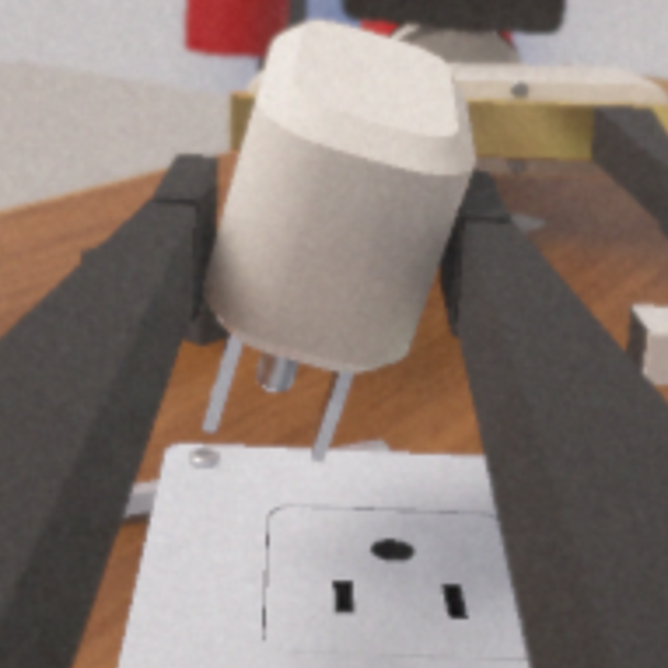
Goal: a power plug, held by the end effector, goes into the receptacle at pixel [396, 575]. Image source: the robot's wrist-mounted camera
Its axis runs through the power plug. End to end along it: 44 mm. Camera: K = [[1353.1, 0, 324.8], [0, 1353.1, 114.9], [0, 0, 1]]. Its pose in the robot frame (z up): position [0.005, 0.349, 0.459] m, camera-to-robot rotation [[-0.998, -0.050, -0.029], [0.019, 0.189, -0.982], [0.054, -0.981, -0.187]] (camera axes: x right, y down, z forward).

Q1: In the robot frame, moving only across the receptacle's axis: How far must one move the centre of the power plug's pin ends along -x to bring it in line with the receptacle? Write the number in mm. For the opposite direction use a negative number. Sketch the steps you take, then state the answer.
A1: Move right ≈ 16.2 mm, along [-1.00, 0.05, 0.00]
Move farther from the camera ≈ -4.3 mm, along [-0.05, -1.00, 0.00]
x: 16.2 × -1.0 + -4.3 × -0.05 = -16.0 mm
So: 16.0
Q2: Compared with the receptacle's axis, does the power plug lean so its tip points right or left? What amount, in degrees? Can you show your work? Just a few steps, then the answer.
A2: Tip at (268, 409)
30 mm back along its center line: (339, 186)
If it were straight, that would be at (280, 162)
The difference has a component of 61.9 px right
At about 8.85 px/mm, that's 61.9 / 8.85 = 7.0 mm
Its tail end leans asin(7.0 / 30) = 13° that way, so its tip points left
So: left, 13 degrees
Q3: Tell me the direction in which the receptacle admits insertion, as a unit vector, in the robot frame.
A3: [0.00, 0.00, -1.00]
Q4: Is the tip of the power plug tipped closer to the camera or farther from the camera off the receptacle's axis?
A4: farther
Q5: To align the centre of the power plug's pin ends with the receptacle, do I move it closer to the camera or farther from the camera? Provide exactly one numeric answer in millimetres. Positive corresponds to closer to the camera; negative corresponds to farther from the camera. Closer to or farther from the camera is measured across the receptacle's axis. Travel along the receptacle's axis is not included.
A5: 4.3
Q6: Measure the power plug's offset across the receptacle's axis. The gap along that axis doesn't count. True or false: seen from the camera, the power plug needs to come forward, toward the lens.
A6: True
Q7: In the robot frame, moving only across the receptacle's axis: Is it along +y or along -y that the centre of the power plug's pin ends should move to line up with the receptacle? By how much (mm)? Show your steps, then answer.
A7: Move right ≈ 16.2 mm, along [-1.00, 0.05, 0.00]
Move farther from the camera ≈ -4.3 mm, along [-0.05, -1.00, 0.00]
y: 16.2 × 0.05 + -4.3 × -1.0 = 5.1 mm
So: +y, 5.1 mm
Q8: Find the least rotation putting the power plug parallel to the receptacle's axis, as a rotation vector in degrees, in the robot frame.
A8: [10, 13, 0]
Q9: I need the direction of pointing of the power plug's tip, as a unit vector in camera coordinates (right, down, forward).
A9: [-0.28, 0.90, 0.34]
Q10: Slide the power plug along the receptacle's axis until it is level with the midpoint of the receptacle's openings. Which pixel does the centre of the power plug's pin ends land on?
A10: (261, 547)
